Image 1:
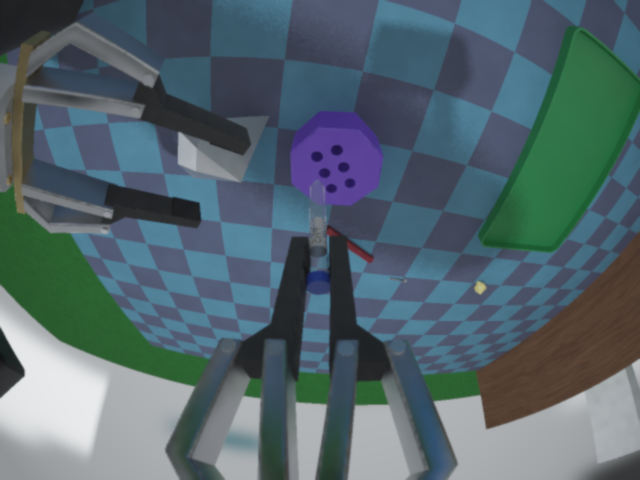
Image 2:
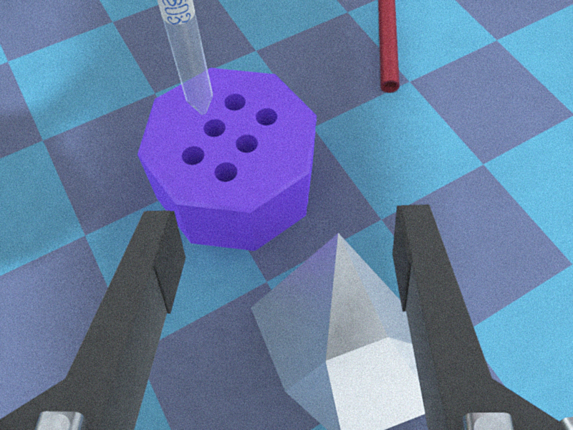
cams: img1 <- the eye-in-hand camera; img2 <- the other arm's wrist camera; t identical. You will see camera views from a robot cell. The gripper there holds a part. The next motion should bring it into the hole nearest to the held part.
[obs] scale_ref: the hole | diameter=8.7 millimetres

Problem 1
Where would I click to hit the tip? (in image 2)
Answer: (203, 112)
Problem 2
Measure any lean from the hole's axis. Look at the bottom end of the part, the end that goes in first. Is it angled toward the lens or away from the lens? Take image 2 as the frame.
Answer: toward
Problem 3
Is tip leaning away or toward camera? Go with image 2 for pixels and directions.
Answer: toward
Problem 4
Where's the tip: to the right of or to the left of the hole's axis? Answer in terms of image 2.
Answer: Left
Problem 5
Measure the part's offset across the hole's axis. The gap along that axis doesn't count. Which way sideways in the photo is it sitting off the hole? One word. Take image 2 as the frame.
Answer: left
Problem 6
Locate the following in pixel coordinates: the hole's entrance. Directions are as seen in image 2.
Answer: (225, 171)
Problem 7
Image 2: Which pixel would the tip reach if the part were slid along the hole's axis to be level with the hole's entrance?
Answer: (216, 173)
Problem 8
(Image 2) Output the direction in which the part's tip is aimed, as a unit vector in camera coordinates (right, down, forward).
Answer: [0.03, 0.49, 0.87]
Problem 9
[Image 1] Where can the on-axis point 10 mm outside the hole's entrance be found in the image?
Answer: (316, 163)
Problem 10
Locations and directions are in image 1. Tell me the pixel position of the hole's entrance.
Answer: (316, 156)
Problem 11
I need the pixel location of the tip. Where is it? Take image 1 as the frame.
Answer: (317, 181)
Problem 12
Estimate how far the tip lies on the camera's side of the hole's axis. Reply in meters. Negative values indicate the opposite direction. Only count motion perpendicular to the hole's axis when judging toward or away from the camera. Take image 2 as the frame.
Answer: 0.0000
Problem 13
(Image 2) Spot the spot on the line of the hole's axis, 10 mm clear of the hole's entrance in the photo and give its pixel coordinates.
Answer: (223, 156)
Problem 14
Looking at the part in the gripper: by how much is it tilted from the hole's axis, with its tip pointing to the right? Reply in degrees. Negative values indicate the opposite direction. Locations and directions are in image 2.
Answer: +1
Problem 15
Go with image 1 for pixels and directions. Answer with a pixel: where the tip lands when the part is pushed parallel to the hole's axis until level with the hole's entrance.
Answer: (319, 152)
